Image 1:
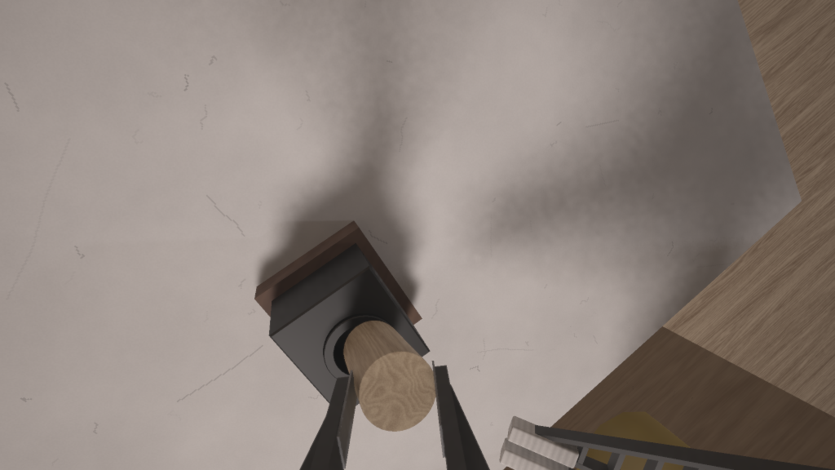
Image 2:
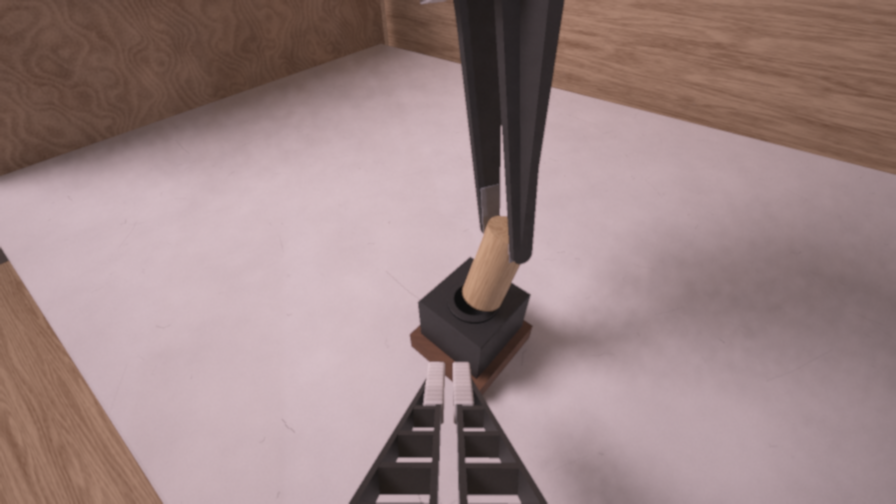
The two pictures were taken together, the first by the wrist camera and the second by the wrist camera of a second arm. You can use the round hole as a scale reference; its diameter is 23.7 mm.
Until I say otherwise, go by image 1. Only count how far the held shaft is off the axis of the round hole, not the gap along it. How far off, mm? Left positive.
-4.3 mm
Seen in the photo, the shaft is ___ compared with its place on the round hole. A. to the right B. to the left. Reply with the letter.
A
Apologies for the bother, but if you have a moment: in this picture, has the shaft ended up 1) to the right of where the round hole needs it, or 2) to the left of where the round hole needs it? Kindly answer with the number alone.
1
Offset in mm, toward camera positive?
2.6 mm
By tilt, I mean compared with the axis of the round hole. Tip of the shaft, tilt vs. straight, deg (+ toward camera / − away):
-14°
